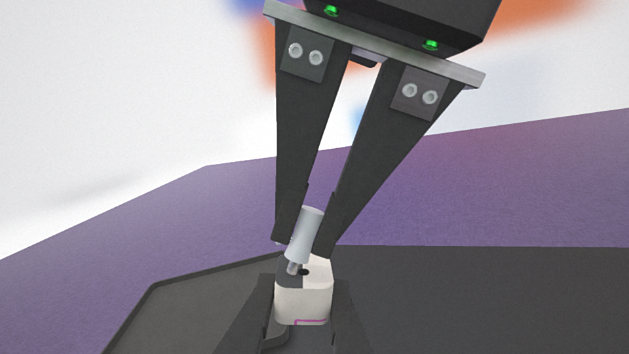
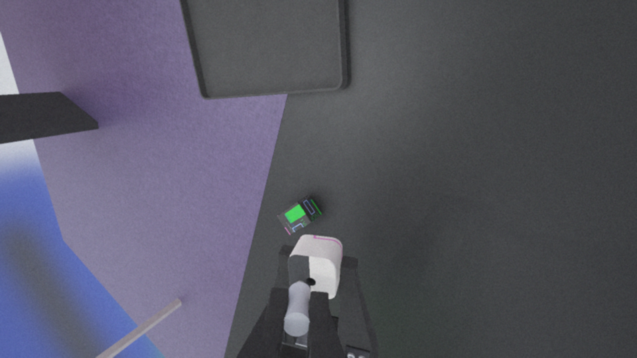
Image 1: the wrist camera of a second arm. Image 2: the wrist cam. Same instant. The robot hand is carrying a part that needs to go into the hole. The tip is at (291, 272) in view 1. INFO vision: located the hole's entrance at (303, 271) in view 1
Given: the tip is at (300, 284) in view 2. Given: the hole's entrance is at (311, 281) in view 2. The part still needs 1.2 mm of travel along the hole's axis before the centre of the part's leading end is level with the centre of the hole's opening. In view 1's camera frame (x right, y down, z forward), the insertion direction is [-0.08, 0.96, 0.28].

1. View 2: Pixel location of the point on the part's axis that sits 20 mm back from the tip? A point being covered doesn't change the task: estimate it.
(298, 306)
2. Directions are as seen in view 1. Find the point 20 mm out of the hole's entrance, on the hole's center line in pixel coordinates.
(306, 237)
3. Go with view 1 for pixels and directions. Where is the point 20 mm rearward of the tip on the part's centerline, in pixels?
(304, 235)
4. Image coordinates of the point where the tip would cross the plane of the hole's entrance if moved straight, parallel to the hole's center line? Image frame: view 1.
(291, 274)
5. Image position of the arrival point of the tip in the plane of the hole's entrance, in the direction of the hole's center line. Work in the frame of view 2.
(301, 283)
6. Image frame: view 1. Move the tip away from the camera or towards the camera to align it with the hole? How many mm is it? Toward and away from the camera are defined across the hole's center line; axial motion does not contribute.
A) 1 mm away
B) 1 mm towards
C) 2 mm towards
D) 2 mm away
D
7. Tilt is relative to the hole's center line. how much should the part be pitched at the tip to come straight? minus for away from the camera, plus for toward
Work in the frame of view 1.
-11.4°
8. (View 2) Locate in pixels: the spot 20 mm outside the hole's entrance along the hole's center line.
(300, 308)
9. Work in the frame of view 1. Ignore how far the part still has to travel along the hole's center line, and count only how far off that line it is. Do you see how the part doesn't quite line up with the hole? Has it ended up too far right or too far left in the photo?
It's ended up too far left.
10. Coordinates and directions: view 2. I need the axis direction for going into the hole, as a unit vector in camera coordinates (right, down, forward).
[0.25, -0.35, 0.90]
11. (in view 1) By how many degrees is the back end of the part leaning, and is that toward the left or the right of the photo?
14.8°, toward the right.
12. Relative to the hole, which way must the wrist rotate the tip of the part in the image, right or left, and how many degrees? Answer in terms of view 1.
Right, 14.8 degrees
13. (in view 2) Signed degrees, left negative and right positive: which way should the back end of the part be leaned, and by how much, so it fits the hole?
-10.4°
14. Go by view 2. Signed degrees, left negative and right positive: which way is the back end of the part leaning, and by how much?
+10.4°
